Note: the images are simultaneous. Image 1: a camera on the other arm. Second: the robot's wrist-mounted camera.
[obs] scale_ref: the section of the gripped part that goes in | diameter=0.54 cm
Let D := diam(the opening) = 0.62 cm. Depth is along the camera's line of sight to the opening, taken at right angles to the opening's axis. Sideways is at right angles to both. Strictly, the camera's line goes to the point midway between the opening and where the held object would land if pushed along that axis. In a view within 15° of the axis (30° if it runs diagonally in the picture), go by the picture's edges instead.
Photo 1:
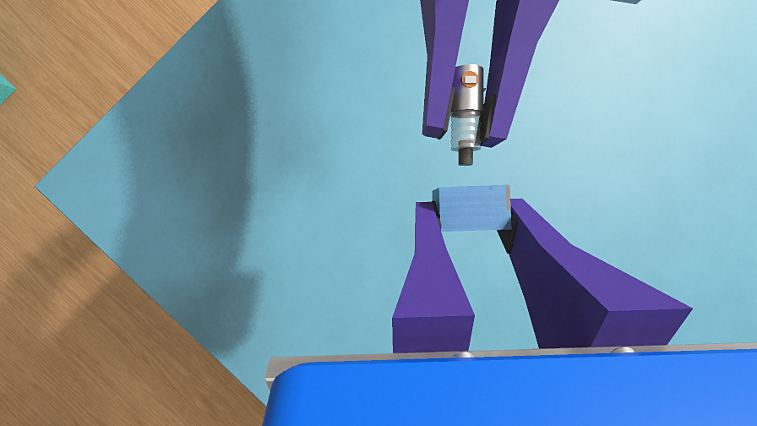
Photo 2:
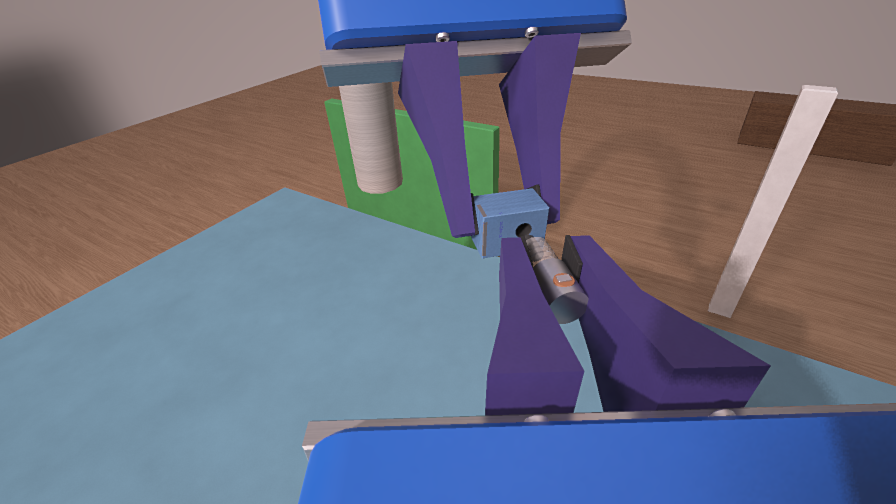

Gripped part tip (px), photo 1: [465, 164]
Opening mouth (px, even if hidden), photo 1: [460, 187]
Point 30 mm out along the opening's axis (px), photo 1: [457, 109]
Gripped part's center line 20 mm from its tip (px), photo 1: [465, 111]
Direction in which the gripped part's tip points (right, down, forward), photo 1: [-0.01, 1.00, 0.00]
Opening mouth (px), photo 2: [523, 230]
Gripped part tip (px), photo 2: [527, 240]
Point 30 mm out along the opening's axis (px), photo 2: [558, 280]
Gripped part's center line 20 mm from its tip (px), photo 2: [548, 275]
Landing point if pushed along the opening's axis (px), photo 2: [518, 228]
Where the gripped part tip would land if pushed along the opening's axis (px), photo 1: [466, 187]

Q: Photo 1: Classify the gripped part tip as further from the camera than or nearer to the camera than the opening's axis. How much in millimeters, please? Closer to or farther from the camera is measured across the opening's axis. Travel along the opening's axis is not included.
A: 1 mm nearer

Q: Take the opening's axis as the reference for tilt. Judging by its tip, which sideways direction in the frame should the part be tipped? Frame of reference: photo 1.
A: Right

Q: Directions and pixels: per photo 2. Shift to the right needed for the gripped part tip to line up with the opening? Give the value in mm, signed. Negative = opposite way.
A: +1

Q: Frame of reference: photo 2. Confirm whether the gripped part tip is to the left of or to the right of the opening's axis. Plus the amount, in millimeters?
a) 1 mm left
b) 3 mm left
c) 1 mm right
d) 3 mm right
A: a
